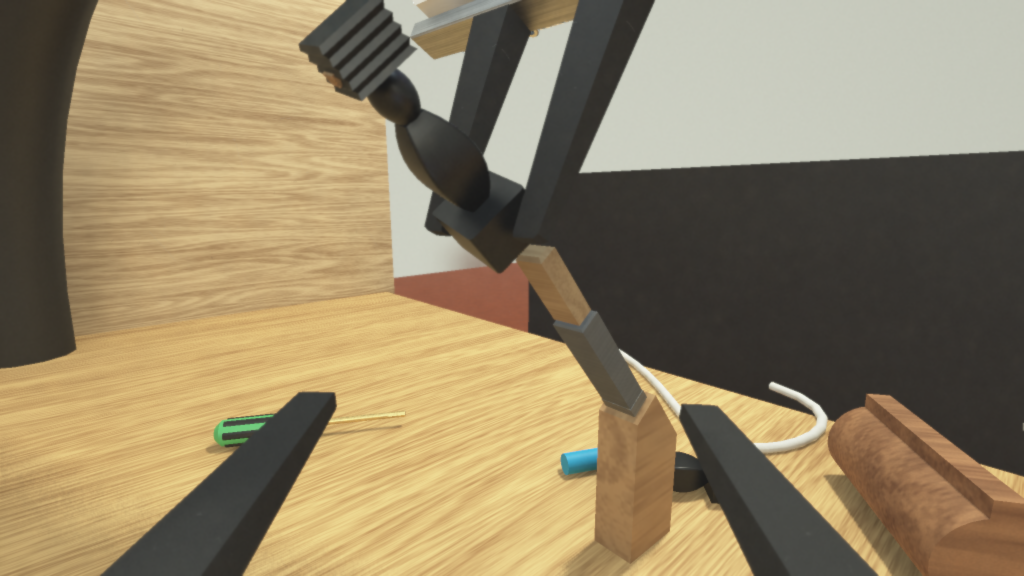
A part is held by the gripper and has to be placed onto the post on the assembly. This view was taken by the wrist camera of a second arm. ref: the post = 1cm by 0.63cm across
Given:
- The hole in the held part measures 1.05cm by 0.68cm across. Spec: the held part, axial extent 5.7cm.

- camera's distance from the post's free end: 12.8 cm
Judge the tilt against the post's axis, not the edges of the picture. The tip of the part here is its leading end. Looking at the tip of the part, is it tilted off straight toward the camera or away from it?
Away
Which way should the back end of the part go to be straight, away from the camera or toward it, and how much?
Away from the camera, 8.2 degrees.
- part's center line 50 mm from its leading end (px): (362, 56)
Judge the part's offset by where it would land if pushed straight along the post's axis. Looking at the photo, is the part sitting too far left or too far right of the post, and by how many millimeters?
Too far left, 4 mm
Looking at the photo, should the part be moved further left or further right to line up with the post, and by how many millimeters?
Further right, 4 mm
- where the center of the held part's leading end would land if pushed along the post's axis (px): (521, 264)
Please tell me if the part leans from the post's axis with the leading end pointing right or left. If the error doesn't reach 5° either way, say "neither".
neither
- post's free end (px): (532, 250)
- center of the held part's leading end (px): (502, 235)
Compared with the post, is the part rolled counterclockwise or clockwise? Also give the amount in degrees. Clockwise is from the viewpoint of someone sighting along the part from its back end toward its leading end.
clockwise, 15.7°
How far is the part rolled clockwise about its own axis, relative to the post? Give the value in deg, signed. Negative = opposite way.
15.7
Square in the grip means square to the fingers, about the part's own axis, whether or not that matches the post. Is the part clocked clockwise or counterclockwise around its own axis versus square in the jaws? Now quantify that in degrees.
clockwise, 20.3°
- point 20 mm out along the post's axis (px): (495, 190)
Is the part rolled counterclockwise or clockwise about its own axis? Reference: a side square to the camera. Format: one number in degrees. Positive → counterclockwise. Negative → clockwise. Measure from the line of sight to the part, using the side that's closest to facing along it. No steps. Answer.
12.3
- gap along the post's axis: 10 mm
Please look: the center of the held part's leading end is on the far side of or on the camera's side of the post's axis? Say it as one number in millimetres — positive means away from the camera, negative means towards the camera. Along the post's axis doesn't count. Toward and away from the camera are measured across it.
-3
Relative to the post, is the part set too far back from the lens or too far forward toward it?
Too far forward toward the lens, 3 mm.
